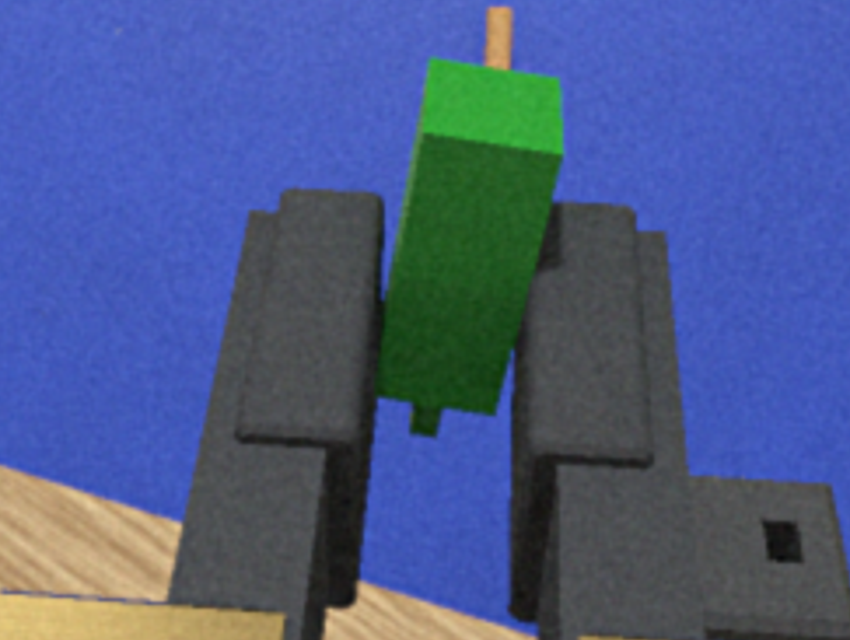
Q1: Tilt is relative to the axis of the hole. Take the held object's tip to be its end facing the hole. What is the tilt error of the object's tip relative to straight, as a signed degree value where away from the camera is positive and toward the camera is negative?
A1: -5°
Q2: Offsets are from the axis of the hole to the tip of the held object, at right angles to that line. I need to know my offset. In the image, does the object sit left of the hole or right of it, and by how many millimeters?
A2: Left of it, 31.1 mm
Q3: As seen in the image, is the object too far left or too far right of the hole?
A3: Too far left
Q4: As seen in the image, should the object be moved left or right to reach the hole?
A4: Right
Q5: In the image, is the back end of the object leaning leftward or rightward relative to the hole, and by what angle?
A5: Rightward, 7°
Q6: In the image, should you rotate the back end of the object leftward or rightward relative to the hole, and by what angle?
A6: Leftward, 7°
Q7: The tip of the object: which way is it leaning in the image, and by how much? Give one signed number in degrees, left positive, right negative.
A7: 7°
